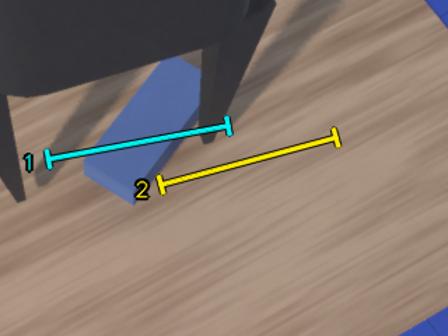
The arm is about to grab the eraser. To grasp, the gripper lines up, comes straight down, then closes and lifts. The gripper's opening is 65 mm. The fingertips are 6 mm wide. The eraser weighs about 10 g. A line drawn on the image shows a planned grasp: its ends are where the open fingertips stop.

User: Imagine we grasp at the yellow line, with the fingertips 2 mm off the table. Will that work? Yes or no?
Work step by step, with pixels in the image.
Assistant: Open fingertips: (161, 184) and (336, 137)
Way in: a finger hits the eraser at (150, 168).
Answer: No
